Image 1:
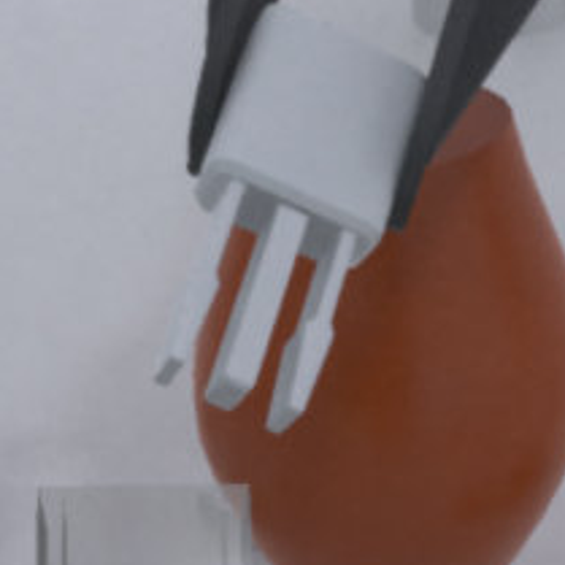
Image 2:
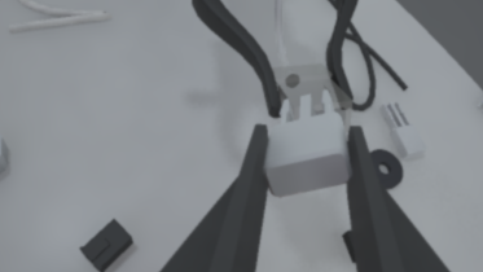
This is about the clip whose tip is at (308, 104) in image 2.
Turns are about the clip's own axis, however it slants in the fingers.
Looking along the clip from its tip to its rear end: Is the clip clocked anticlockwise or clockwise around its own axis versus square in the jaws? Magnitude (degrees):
15.4 degrees clockwise
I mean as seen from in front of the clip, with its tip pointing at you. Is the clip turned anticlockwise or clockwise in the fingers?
Clockwise
